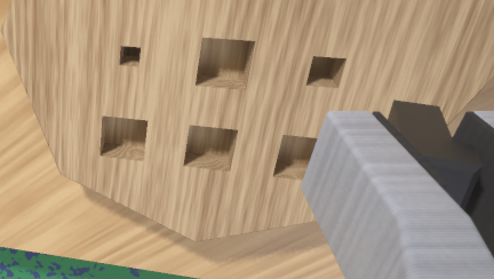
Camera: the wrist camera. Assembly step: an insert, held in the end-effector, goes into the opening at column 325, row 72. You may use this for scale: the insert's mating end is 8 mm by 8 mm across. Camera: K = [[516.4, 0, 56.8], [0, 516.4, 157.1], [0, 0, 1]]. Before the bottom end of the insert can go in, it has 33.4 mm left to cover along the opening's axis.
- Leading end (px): (410, 121)
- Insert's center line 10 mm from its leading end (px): (414, 138)
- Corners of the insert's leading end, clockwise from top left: (393, 99), (439, 106), (426, 142), (382, 134)
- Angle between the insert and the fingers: 28 degrees
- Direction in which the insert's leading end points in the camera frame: [0.46, -0.40, 0.79]
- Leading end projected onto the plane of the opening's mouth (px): (364, 72)
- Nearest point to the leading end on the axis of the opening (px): (360, 120)
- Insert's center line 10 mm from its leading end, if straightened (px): (429, 141)
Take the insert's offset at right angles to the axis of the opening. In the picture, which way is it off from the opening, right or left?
right
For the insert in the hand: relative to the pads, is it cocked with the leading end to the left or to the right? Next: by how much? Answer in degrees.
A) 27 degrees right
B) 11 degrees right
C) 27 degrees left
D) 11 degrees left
A
